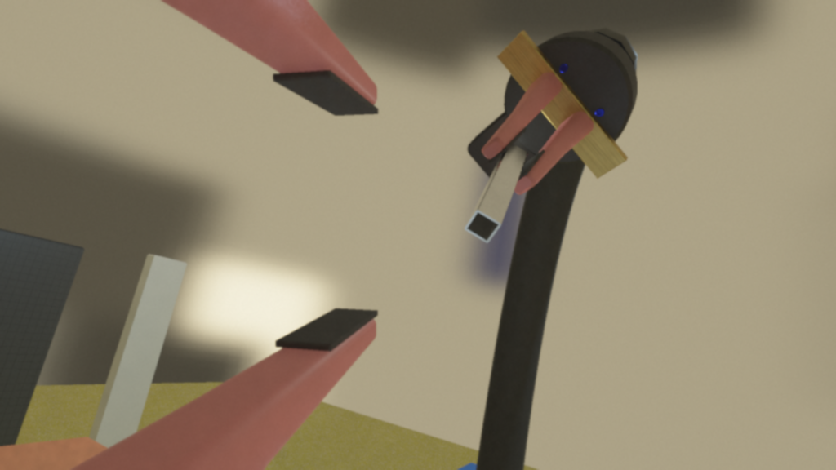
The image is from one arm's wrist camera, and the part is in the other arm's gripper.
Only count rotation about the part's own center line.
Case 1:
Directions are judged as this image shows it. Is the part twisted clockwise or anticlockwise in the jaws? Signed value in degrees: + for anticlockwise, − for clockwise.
17
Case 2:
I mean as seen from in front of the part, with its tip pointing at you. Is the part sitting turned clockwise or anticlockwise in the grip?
anticlockwise
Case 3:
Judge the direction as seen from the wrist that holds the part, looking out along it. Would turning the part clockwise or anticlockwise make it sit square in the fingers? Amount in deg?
17° anticlockwise
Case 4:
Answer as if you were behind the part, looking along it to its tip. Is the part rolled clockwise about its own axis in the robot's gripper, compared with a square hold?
yes
